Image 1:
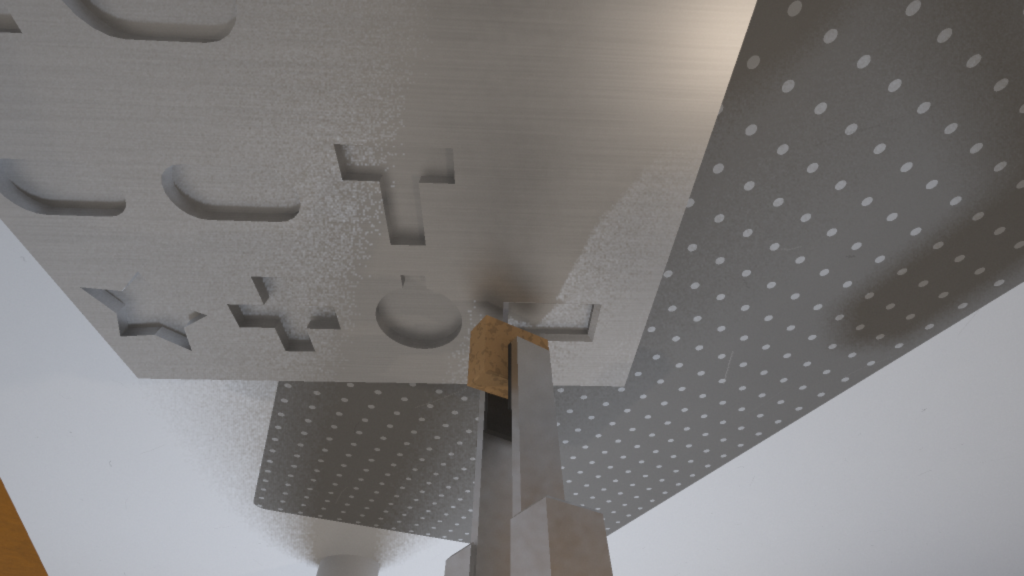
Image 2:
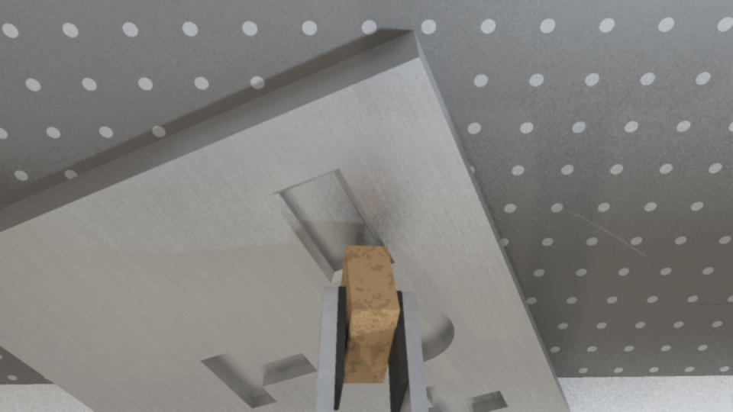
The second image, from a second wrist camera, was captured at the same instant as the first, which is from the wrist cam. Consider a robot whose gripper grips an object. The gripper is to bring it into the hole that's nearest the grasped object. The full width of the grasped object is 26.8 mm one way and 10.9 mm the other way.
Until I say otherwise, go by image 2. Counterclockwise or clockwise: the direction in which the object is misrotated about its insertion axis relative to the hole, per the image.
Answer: clockwise

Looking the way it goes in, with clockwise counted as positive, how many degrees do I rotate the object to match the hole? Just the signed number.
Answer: -31.4

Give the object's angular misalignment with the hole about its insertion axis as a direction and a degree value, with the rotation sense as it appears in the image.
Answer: clockwise 31.4 deg

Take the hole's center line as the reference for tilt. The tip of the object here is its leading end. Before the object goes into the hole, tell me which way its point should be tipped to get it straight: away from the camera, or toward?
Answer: Toward

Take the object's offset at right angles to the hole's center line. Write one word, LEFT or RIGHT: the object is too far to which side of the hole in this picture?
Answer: RIGHT

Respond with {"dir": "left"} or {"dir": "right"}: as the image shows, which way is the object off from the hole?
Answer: {"dir": "right"}

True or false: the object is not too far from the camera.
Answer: False

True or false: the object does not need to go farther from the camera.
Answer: True

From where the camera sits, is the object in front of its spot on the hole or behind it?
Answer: behind

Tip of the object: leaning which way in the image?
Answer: Left

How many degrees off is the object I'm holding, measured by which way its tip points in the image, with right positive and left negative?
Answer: -4.8°

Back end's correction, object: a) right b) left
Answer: b
